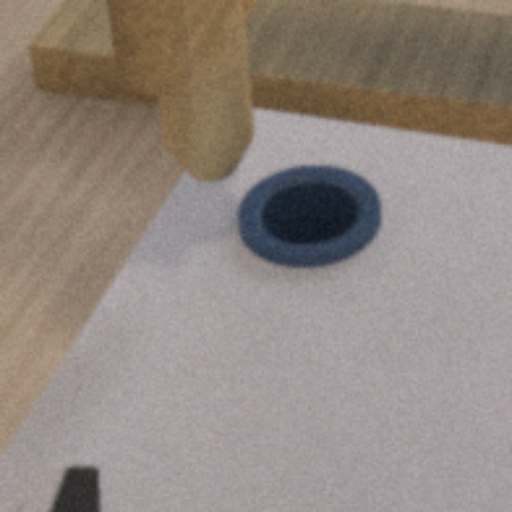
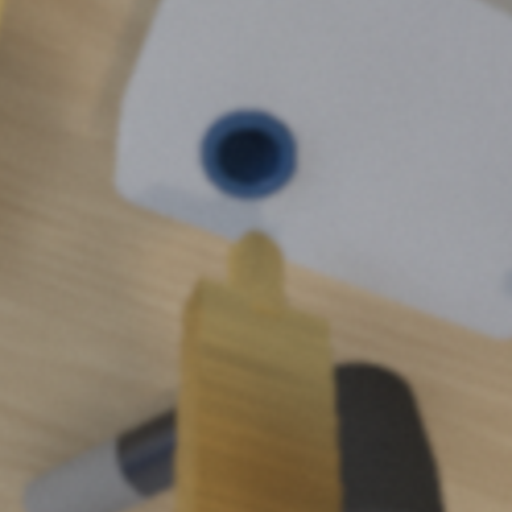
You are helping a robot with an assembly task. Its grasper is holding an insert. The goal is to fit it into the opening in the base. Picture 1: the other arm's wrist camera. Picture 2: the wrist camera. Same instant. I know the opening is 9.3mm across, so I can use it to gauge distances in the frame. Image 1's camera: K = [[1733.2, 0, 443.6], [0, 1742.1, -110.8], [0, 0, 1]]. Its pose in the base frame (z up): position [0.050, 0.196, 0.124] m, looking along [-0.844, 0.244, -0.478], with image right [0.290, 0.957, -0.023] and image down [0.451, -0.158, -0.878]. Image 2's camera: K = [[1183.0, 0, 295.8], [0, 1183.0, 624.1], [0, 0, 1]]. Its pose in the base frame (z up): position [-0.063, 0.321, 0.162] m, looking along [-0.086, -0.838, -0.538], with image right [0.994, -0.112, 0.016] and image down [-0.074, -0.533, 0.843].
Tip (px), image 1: x=212, y=166
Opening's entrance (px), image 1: x=309, y=209
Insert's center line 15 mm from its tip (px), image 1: x=198, y=30
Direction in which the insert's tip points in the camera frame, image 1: [0.02, 0.87, 0.49]
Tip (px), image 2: x=255, y=242
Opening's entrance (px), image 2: x=249, y=159
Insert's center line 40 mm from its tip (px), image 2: x=257, y=458
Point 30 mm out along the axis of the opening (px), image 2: x=247, y=310
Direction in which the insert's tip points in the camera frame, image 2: [-0.03, -0.84, 0.54]
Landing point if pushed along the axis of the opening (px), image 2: x=255, y=211
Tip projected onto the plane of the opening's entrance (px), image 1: x=218, y=225

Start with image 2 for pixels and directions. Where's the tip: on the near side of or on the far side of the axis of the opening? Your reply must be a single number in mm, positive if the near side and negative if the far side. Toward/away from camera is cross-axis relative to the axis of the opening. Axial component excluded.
-8.6

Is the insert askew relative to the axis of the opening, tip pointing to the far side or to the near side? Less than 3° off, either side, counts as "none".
none
